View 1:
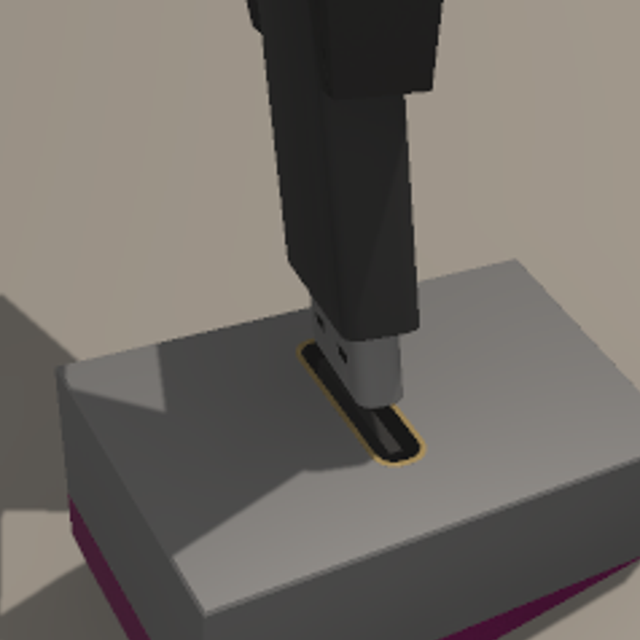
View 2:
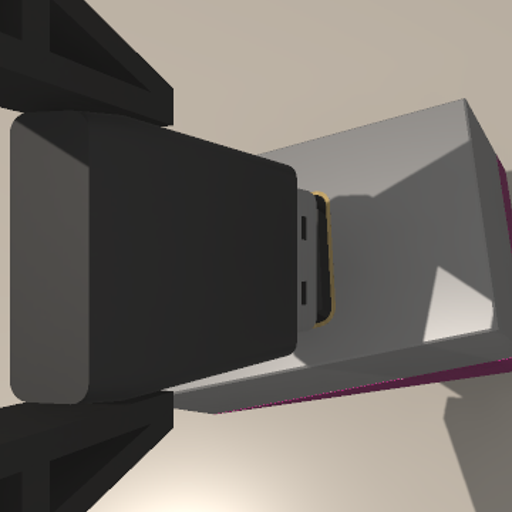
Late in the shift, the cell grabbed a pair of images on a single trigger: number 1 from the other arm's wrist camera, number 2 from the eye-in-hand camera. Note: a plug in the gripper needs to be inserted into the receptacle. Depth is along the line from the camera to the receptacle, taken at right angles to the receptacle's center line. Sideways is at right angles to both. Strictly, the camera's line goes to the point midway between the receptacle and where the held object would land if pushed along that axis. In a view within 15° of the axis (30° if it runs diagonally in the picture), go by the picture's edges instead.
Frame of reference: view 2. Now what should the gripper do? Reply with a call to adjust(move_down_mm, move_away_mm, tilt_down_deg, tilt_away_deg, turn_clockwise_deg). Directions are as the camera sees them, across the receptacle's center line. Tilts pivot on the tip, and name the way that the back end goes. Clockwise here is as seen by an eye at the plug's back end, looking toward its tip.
adjust(-1.6, 1.0, -13, 12, -12)
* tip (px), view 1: (357, 367)
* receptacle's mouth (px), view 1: (359, 398)
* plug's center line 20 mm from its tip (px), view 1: (343, 220)
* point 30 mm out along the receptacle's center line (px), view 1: (379, 209)
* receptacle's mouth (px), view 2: (313, 257)
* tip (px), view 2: (301, 260)
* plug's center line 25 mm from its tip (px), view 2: (214, 259)
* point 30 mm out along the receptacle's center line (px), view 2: (205, 190)
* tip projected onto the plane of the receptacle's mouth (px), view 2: (312, 267)
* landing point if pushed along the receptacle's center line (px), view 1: (355, 389)
